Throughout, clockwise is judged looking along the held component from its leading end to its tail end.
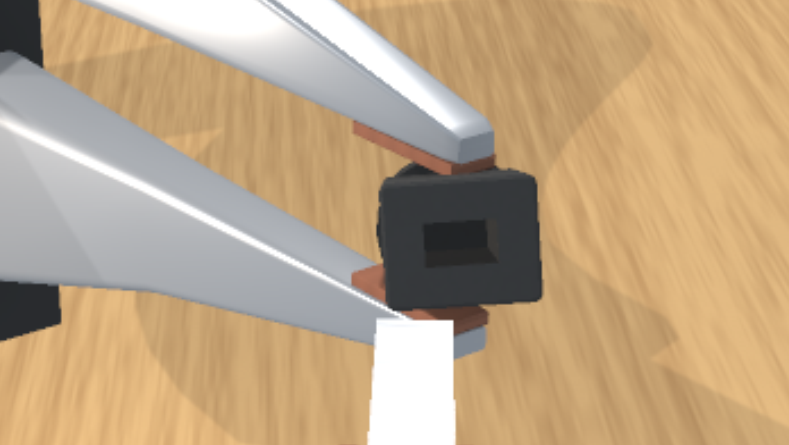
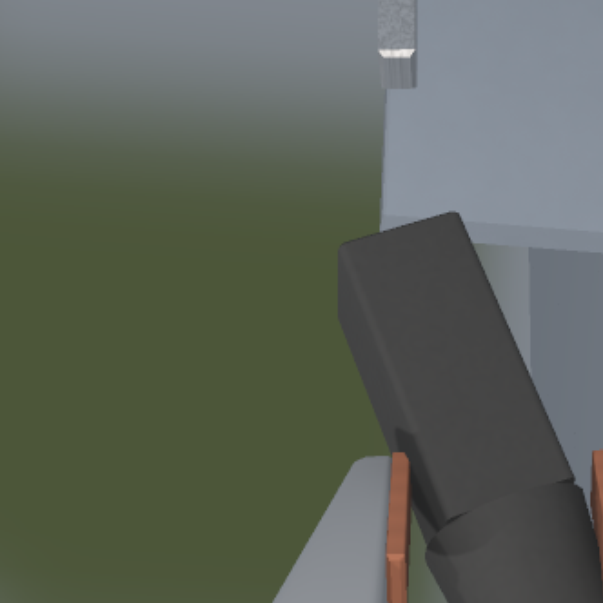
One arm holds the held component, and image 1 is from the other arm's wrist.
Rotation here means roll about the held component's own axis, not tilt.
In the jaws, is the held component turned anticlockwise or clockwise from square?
Anticlockwise
